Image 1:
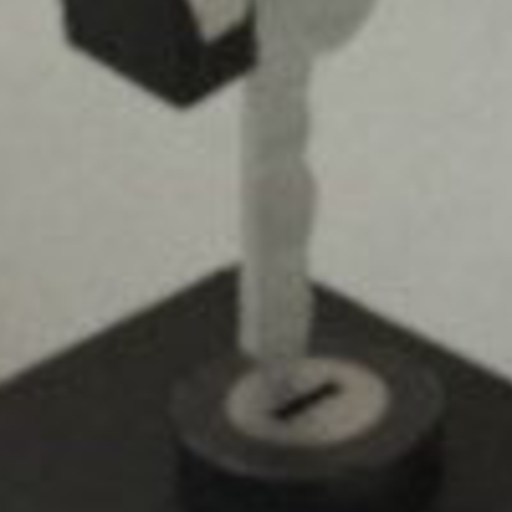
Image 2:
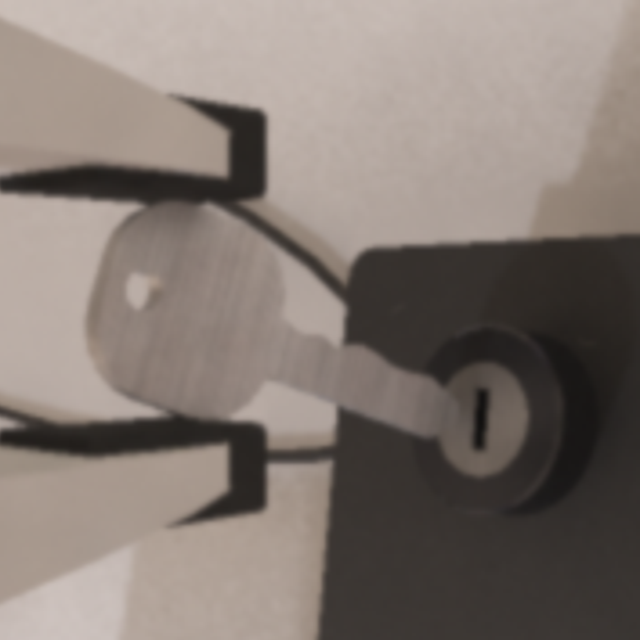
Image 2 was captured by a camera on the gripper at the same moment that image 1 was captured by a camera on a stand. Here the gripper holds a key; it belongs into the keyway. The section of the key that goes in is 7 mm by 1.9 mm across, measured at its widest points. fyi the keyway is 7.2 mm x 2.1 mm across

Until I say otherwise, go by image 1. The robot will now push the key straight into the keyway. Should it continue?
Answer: Not yet. Tilt the key's rear end 3° left and 14° to the near side, pivoting on its leading end. Shift the key 2.3 mm right and 3.1 mm to the near side. Then slide it straight in.
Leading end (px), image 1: (278, 377)
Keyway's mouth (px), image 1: (307, 401)
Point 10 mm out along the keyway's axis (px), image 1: (302, 296)
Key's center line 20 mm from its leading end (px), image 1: (281, 142)
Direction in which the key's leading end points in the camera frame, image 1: [-0.03, 0.98, 0.22]
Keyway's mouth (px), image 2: (481, 419)
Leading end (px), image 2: (452, 413)
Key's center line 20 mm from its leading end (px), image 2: (319, 362)
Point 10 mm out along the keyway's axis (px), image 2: (424, 413)
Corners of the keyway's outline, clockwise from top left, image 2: (476, 387), (490, 387), (485, 451), (471, 450)
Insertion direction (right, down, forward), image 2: [0.70, 0.13, 0.70]
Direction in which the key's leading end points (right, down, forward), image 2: [0.76, 0.32, 0.56]
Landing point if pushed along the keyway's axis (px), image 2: (455, 414)
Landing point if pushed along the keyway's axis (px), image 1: (278, 382)
